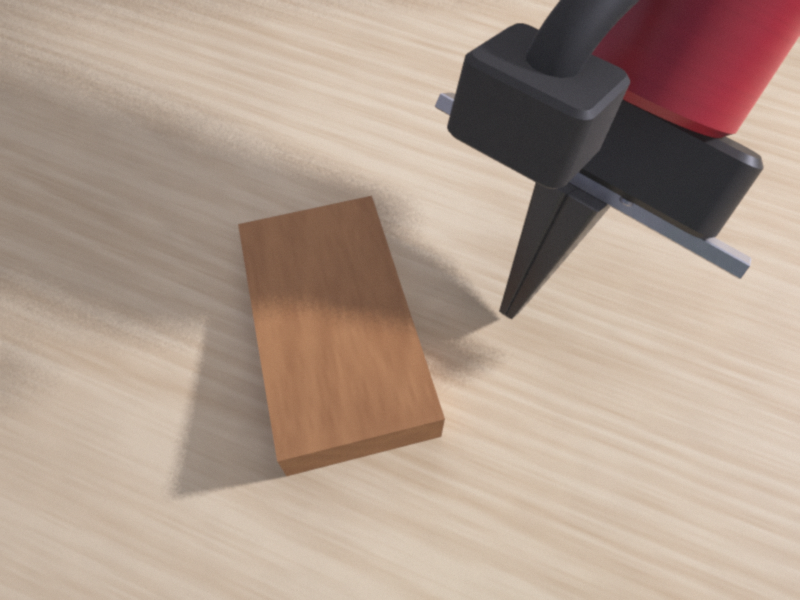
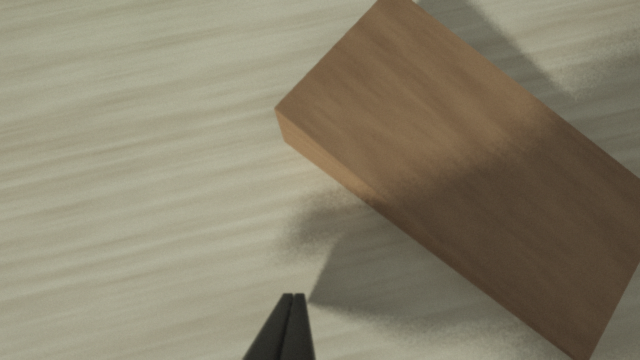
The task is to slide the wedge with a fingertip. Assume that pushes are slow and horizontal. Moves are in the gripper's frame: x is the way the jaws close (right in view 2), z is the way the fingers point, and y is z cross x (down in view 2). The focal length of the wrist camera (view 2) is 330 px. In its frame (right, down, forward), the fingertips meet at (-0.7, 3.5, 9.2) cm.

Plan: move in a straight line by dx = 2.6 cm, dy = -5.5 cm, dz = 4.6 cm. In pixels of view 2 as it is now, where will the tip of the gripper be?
(374, 85)

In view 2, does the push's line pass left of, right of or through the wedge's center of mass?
Left of it

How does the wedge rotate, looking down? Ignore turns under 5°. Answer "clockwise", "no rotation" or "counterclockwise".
clockwise

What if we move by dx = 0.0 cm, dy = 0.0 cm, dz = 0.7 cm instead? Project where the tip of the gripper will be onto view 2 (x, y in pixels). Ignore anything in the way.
(297, 291)
